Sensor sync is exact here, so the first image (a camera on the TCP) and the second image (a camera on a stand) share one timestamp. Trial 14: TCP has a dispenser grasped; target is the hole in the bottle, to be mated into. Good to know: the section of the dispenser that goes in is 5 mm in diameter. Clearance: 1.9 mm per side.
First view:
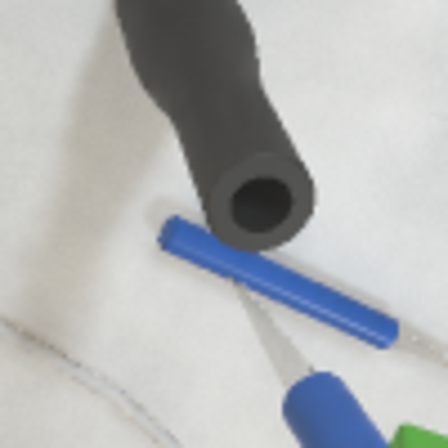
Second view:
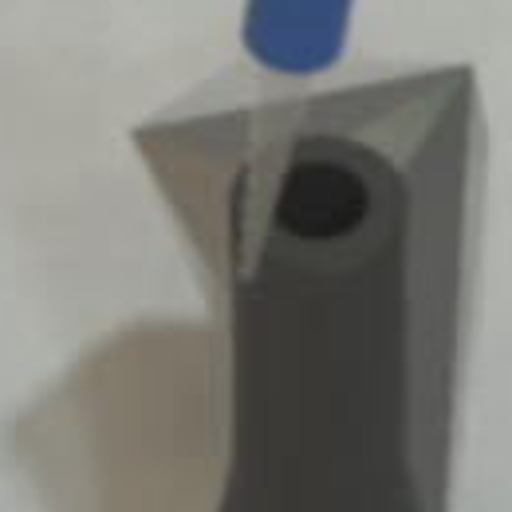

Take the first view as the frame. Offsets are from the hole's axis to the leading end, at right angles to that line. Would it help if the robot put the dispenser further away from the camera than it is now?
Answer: No

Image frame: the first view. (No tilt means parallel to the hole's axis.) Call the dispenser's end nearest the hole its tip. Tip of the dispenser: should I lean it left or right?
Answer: Right.

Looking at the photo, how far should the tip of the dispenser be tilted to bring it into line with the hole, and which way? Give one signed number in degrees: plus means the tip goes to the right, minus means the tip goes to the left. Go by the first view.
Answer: 8°

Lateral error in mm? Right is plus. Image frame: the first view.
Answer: -7.4 mm
